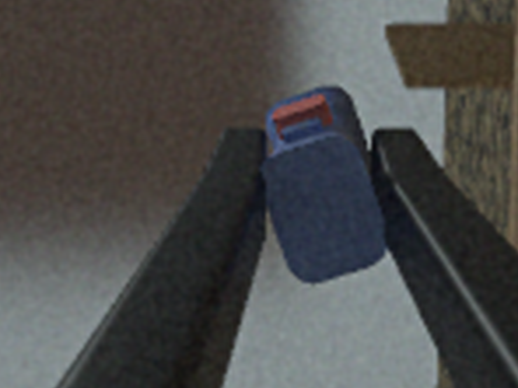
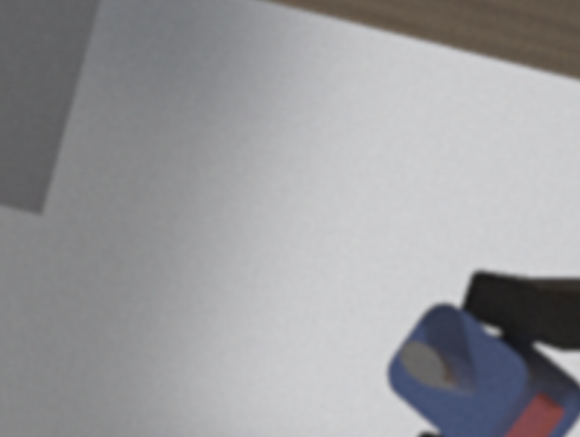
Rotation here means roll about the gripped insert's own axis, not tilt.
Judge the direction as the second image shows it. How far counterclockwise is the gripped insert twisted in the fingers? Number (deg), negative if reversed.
-19

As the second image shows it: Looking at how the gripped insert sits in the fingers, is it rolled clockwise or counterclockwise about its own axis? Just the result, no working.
Clockwise

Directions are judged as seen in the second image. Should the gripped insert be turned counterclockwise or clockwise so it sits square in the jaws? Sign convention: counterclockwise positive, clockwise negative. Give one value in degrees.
19
